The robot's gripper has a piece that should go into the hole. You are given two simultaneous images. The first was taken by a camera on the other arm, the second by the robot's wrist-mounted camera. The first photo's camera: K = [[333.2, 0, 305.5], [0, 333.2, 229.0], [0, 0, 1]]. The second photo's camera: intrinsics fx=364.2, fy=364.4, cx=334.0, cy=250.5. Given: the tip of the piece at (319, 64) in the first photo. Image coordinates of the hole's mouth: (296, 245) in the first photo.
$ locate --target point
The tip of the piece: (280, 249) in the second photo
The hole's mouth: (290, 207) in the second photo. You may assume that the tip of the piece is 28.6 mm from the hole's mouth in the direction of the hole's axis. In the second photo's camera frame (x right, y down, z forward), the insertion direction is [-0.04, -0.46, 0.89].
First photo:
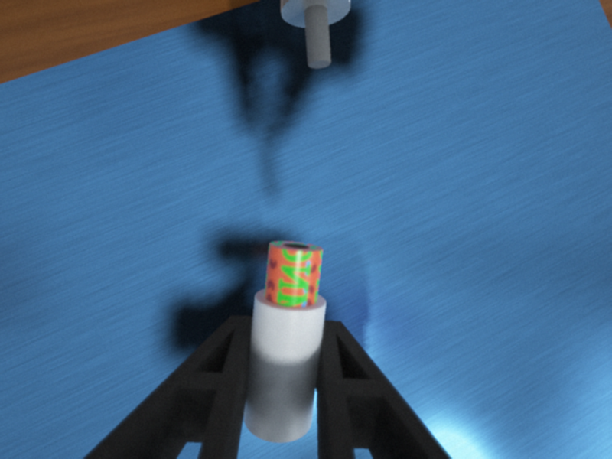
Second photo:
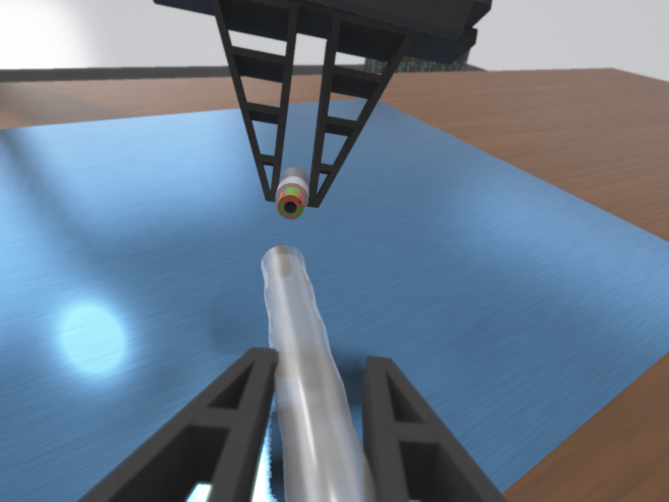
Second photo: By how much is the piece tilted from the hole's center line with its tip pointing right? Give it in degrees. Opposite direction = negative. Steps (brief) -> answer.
Tip at (280, 249)
50 mm back along its center line: (313, 409)
If it were straight, that would be at (247, 410)
The difference has a component of 64.5 px right
At about 7.0 px/mm, that's 64.5 / 7.0 = 9.2 mm
Its tail end leans asin(9.2 / 50) = 11° that way, so its tip points left
=> -11
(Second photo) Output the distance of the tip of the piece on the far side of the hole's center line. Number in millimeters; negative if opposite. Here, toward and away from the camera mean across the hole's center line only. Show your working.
The second photo: tip at (280, 249), hole at (290, 207)
The first photo: tip at (319, 64), hole at (296, 245)
Let g be the gap along the axis, d the offset away from the second photo's camera, and s the offset to the right in the second photo
s ≈ -0.6 mm
In the second photo it looks 11.4 mm out along the axis: 0.35 g + 0.94 d + 0.01 s = 11.4
In the first photo it looks 28.4 mm out along the axis: 0.99 g + 0.17 d + 0.01 s = 28.4
Solving: g = 28.4 mm, d = 1.5 mm
=> 1.5
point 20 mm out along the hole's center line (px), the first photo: (309, 119)
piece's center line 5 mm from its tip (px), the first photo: (317, 30)
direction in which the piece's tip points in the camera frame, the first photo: [0.08, 0.99, 0.13]
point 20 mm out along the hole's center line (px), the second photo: (285, 232)
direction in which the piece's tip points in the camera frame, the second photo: [-0.22, -0.47, 0.86]
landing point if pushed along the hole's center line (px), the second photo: (287, 210)
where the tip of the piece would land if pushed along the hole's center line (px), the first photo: (300, 245)
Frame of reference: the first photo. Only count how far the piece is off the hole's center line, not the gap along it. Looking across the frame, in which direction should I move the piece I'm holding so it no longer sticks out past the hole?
To the left.
